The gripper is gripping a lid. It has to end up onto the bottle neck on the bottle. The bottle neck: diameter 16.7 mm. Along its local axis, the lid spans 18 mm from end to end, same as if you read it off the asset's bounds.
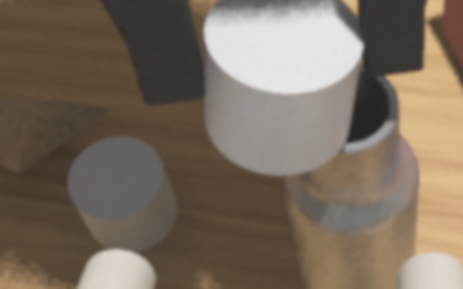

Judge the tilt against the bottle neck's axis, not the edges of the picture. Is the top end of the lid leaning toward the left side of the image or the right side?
Right side
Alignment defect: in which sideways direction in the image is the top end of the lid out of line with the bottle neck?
Right
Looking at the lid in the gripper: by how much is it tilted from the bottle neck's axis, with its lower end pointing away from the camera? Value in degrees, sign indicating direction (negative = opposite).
-7
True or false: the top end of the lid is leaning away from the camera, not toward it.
True
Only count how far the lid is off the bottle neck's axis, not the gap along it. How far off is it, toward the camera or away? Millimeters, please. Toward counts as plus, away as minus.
+3.2 mm
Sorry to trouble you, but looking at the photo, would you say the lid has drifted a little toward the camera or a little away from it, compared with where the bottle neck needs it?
toward
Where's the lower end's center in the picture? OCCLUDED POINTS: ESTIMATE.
[278, 118]
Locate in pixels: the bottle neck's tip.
[346, 105]
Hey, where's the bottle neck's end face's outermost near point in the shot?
[352, 151]
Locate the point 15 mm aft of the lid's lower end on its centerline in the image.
[283, 49]
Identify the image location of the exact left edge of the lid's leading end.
[205, 120]
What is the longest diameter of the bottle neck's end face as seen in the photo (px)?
108 px
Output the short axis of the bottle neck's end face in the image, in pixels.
91 px
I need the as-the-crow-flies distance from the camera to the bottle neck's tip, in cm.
16.4 cm
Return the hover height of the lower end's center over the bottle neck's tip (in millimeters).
3.7 mm
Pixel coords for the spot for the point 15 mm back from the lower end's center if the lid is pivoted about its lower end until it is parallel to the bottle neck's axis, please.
[267, 61]
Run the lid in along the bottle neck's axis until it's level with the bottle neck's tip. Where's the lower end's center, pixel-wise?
[280, 131]
